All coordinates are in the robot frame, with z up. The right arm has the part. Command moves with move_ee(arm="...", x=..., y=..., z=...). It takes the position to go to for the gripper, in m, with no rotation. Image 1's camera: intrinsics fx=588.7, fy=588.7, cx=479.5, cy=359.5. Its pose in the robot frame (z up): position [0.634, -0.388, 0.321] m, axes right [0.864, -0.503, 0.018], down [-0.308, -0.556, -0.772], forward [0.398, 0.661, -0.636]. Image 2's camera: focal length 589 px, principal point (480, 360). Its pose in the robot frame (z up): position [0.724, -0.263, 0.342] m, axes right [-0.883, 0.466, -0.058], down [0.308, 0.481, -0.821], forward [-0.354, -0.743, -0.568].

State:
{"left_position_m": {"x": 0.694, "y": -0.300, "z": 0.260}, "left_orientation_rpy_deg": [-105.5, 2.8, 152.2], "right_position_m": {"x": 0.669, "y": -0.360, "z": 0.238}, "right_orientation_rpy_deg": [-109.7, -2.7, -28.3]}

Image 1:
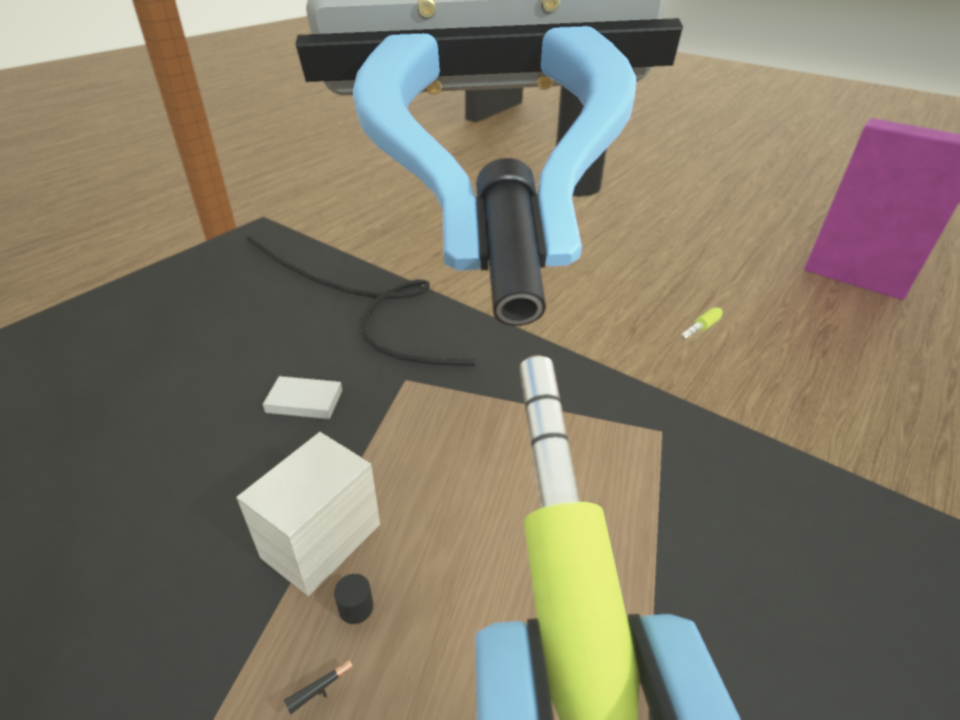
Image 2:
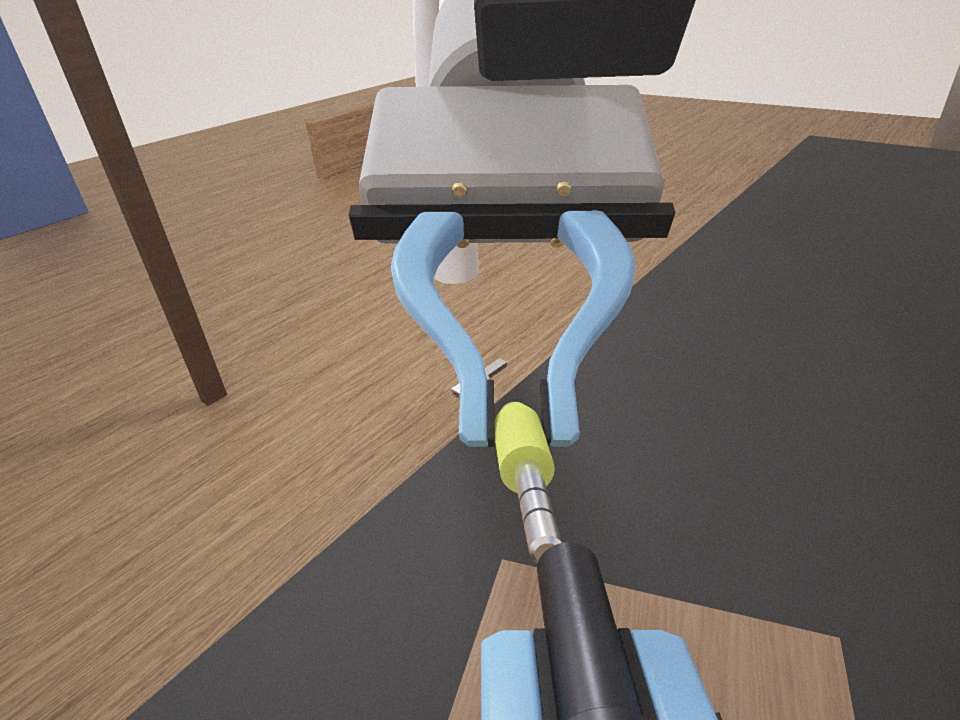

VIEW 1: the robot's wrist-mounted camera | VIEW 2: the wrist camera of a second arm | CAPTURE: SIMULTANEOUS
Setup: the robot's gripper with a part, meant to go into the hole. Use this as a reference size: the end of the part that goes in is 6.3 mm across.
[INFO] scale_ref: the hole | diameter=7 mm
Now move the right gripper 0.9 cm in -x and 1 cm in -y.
move_ee(arm="right", x=0.660, y=-0.370, z=0.238)

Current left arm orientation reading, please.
[-105.5, 2.8, 152.2]
